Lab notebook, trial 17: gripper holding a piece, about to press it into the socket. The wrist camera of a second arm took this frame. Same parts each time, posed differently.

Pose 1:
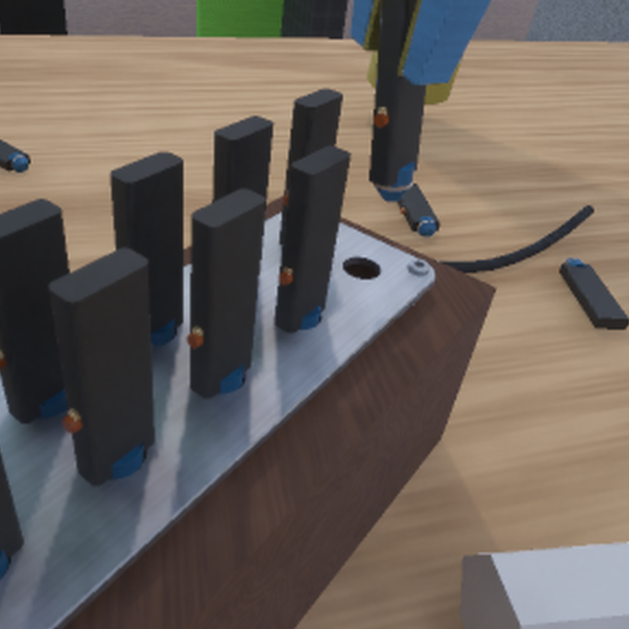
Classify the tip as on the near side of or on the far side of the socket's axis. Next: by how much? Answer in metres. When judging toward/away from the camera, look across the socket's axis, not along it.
Near side, 0.0028 m
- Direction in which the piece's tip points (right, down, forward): [0.01, 0.85, 0.53]
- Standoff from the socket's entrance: 0.0242 m

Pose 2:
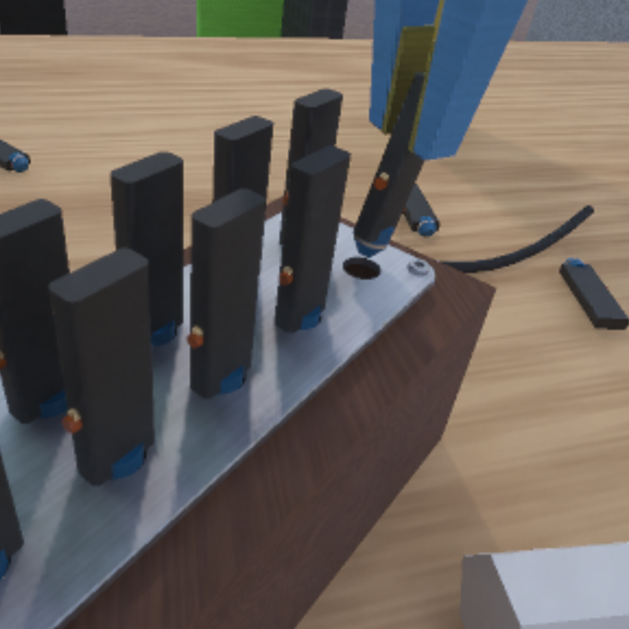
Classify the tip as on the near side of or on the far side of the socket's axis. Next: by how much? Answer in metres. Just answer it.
0.0000 m
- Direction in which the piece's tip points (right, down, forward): [-0.29, 0.83, 0.47]
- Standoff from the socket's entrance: 0.0050 m

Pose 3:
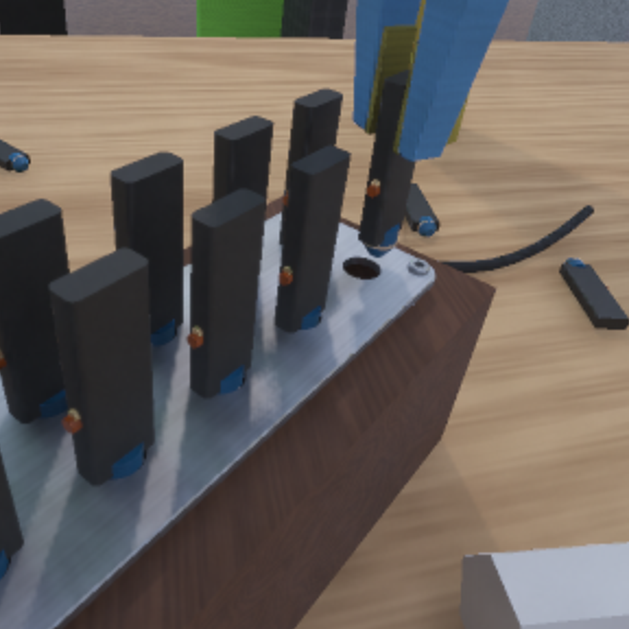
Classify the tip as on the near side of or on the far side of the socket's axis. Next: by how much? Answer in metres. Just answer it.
Far side, 0.0022 m
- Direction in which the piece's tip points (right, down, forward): [-0.07, 0.82, 0.57]
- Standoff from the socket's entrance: 0.0043 m

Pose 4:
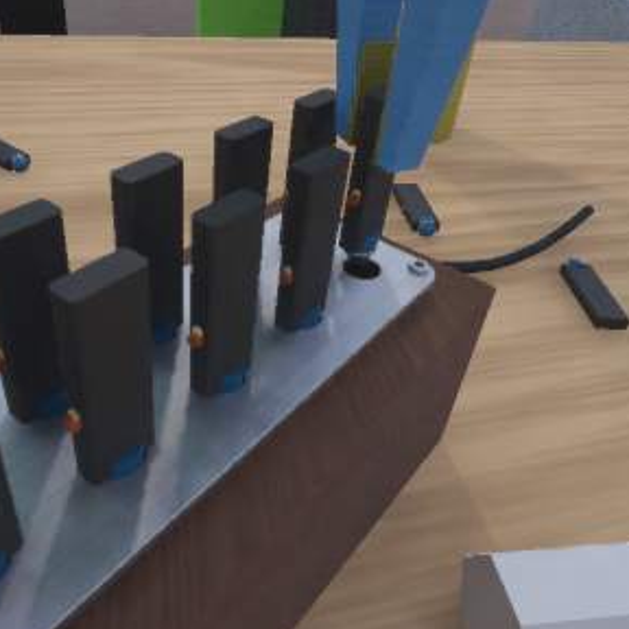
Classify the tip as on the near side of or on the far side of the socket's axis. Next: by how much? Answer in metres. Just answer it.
Far side, 0.0039 m
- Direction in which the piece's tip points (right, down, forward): [-0.09, 0.80, 0.60]
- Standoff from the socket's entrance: 0.0001 m

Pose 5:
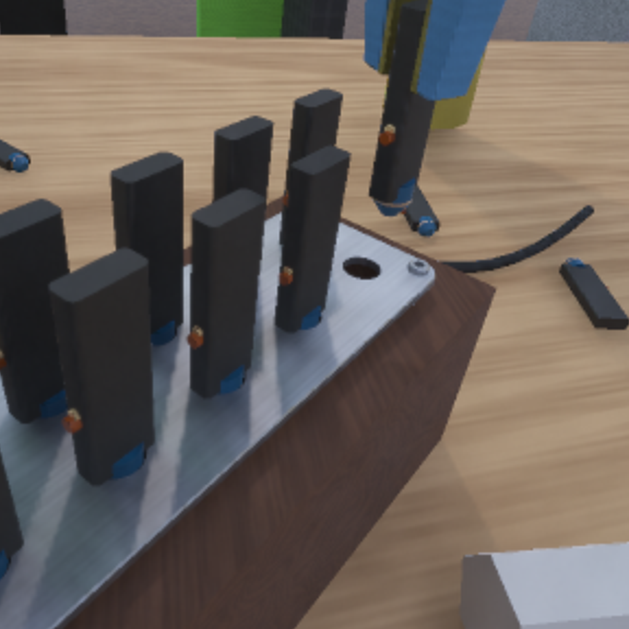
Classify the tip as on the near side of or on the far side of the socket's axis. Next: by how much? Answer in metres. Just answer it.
Near side, 0.0075 m
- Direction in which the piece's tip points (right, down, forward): [-0.07, 0.80, 0.60]
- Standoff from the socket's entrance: 0.0228 m

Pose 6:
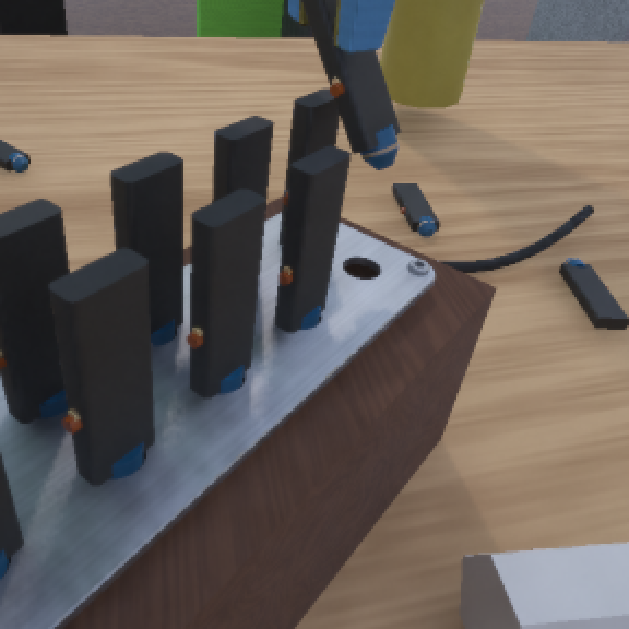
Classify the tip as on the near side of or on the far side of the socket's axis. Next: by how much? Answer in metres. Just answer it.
Far side, 0.0019 m
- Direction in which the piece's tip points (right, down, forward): [0.35, 0.89, 0.28]
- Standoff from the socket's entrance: 0.0302 m

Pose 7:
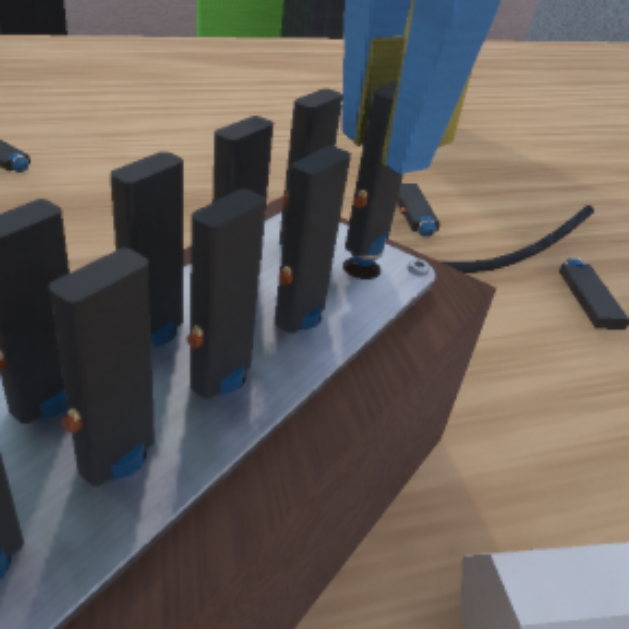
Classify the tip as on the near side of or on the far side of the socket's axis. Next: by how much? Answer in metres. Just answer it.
0.0000 m
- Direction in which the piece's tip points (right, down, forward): [-0.09, 0.80, 0.60]
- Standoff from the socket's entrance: 0.0022 m

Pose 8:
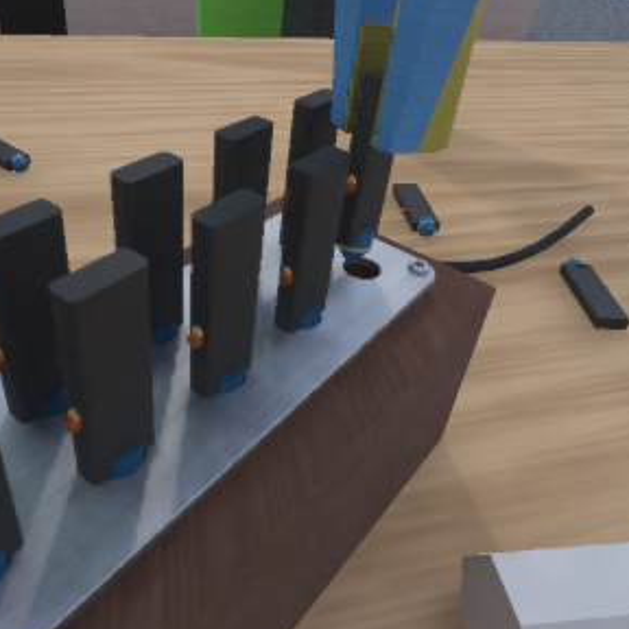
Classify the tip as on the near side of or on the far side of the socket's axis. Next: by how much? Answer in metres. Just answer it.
Near side, 0.0031 m
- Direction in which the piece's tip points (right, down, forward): [-0.12, 0.87, 0.49]
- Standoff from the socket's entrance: 0.0047 m
